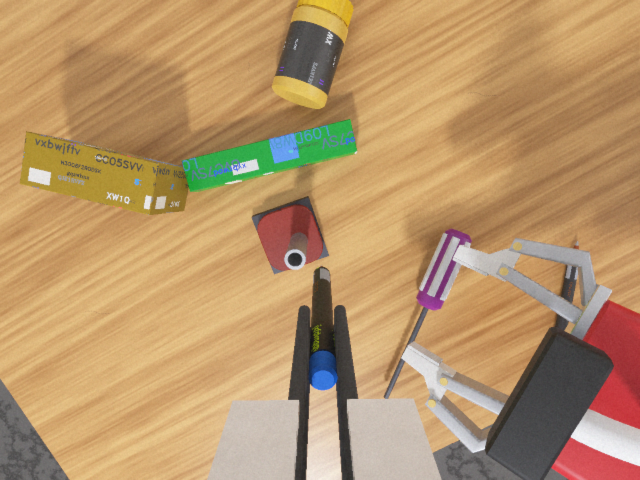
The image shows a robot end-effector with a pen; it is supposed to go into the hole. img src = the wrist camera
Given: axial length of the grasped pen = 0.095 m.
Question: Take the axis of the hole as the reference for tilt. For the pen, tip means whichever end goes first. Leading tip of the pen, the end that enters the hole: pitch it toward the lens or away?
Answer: Away
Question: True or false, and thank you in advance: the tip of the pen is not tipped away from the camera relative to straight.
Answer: True
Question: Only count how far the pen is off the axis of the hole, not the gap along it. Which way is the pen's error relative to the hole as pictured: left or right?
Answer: Right
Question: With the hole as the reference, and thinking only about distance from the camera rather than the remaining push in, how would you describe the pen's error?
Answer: Closer to the camera than the target
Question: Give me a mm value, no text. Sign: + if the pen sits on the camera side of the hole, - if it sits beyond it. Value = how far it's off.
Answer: 10.7
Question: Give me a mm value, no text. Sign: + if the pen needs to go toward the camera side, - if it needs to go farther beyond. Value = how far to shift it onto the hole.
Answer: -10.7
